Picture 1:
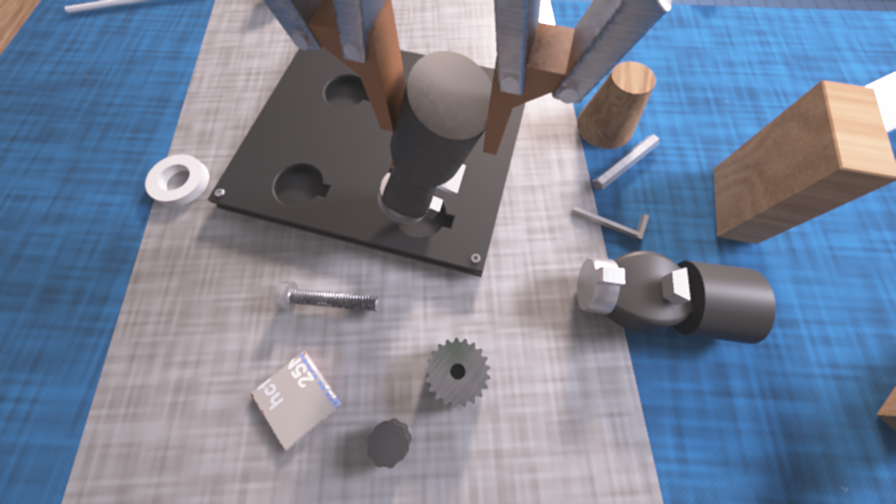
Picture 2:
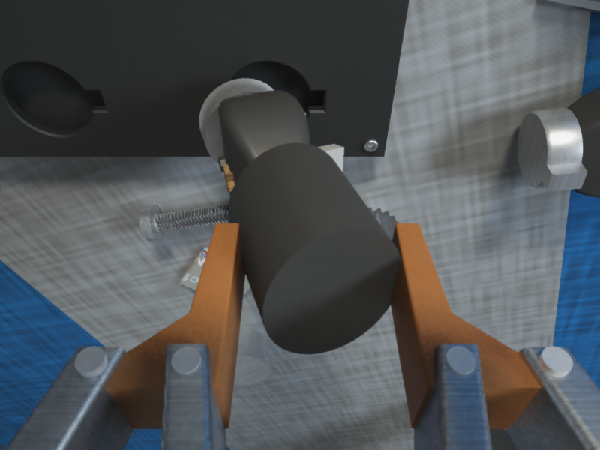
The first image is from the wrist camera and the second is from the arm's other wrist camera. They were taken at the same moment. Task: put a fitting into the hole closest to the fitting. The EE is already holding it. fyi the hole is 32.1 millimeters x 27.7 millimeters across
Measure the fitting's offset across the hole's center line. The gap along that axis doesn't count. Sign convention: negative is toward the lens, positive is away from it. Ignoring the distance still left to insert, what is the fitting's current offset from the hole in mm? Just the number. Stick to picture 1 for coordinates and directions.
4.3

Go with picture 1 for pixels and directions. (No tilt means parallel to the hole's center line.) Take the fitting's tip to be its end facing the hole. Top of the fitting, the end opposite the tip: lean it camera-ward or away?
Away

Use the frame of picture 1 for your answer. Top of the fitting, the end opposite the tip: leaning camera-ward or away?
Camera-ward

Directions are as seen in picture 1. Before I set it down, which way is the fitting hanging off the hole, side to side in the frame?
Left

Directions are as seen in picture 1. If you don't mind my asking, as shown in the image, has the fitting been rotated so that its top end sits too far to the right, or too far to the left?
Its top end sits 19° too far to the right.

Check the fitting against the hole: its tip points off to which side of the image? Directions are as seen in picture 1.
Left
